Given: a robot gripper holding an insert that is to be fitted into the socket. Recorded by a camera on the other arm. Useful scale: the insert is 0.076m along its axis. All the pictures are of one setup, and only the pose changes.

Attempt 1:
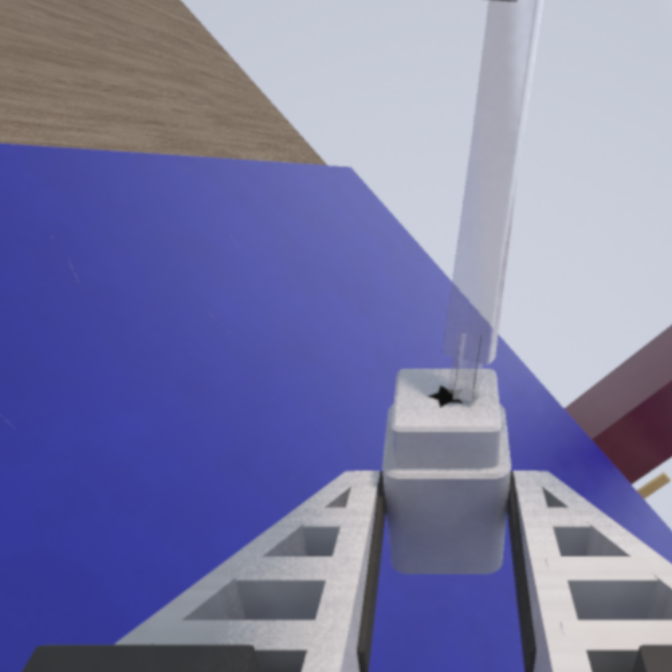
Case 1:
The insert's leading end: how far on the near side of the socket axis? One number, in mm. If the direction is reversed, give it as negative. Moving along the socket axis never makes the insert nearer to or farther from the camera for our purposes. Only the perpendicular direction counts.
0.6
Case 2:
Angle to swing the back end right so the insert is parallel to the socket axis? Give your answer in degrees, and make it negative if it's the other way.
-6
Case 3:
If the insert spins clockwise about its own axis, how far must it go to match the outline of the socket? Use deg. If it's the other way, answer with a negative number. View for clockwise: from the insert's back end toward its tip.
-21
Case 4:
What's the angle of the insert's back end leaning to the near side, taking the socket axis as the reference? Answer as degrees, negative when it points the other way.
-13
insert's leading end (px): (463, 395)

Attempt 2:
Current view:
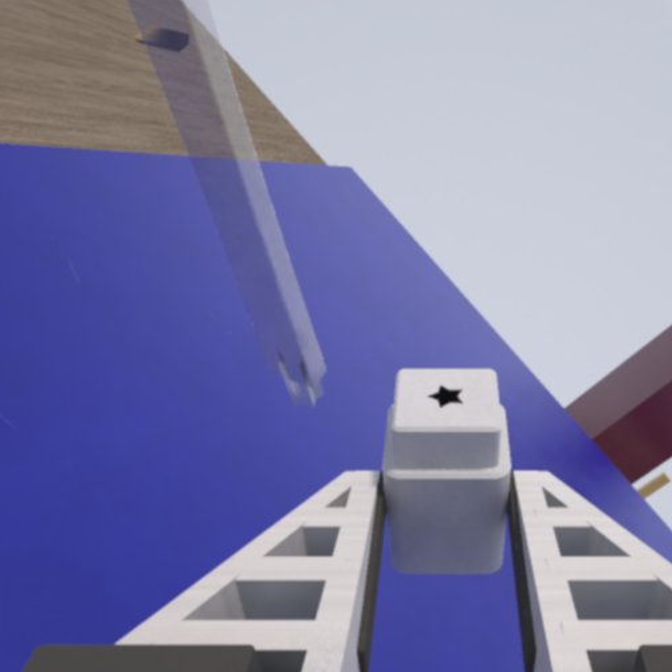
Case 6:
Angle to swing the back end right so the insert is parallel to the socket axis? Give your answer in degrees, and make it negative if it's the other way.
3
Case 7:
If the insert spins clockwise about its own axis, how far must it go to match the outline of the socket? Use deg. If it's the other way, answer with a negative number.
-24
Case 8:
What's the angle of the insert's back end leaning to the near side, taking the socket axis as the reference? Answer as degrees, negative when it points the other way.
17
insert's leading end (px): (307, 397)
